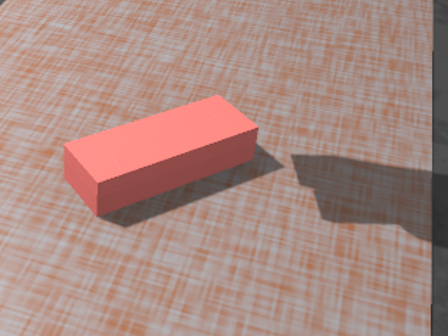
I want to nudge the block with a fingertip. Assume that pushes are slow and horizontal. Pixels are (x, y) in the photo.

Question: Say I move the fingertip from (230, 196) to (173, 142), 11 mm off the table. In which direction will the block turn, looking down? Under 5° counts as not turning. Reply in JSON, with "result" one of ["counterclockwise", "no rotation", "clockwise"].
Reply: {"result": "counterclockwise"}
